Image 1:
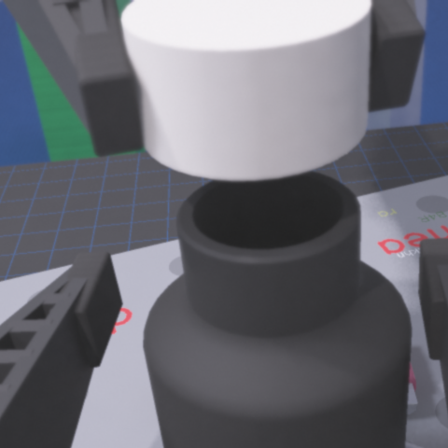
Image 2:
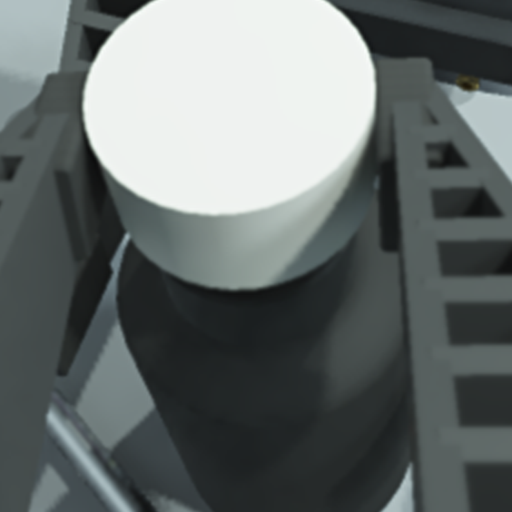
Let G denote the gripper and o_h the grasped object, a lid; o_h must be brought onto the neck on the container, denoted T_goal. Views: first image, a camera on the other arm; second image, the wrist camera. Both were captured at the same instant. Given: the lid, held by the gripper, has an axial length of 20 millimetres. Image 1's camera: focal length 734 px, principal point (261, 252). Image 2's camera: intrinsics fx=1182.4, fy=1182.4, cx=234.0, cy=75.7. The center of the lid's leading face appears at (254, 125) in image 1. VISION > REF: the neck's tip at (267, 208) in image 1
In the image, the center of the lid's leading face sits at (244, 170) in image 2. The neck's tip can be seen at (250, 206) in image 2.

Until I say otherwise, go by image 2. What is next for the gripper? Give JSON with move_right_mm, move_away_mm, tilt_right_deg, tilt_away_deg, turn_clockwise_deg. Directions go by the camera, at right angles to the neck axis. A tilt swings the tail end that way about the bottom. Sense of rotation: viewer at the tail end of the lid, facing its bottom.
{"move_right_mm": -0.3, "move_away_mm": 2.6, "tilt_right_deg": 0, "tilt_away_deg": -2, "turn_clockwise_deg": 0}
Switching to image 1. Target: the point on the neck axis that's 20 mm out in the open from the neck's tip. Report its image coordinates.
(260, 102)
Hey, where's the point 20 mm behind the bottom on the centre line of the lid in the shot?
(245, 6)
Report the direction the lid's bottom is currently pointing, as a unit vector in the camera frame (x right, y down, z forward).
[0.06, 0.81, 0.58]
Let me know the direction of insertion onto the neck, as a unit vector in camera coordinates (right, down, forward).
[0.07, 0.83, 0.55]
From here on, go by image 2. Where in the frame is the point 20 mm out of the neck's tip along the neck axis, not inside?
(235, 138)
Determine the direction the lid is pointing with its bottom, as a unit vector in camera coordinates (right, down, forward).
[0.11, 0.60, 0.79]
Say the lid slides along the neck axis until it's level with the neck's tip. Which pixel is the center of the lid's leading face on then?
(254, 220)
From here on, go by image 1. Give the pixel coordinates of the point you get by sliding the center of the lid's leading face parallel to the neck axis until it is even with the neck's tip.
(260, 202)
